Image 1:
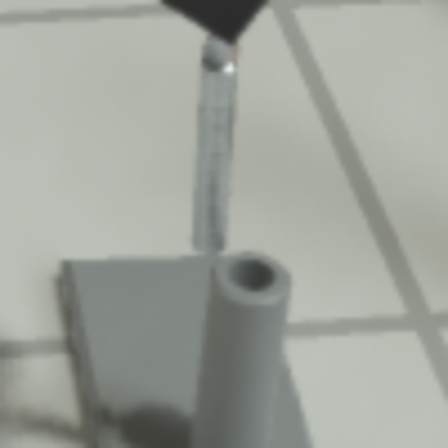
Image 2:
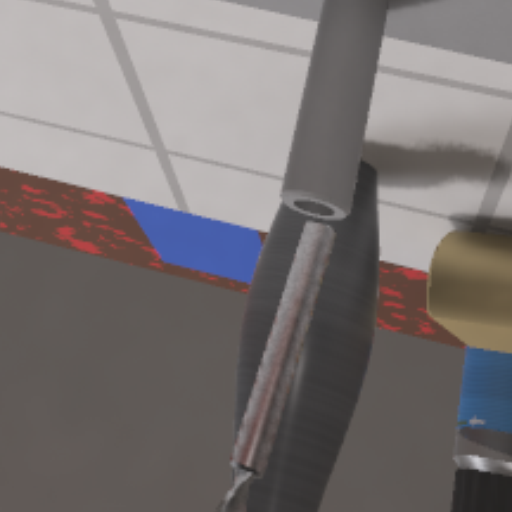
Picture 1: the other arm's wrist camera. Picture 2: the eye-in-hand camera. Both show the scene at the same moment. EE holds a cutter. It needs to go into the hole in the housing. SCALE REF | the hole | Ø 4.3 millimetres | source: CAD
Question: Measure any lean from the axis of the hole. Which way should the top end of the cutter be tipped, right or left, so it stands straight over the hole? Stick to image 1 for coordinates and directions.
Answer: It should be tipped right.
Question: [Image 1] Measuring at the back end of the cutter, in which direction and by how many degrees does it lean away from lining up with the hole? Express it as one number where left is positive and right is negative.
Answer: +2°
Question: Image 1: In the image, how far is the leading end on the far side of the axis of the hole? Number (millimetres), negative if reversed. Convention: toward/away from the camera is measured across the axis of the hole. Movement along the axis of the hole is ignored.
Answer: 0.1
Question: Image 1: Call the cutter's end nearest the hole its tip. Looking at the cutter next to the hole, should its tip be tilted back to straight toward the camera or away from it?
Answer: Its tip should be tilted back toward the camera.
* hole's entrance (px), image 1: [251, 274]
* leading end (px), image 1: [208, 244]
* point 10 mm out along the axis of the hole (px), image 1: [263, 186]
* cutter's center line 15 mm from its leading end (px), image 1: [215, 121]
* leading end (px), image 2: [321, 226]
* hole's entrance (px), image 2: [314, 207]
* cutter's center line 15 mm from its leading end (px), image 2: [272, 385]
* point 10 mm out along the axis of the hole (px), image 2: [293, 309]
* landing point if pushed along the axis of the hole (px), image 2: [327, 199]
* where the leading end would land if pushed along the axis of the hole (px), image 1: [205, 268]
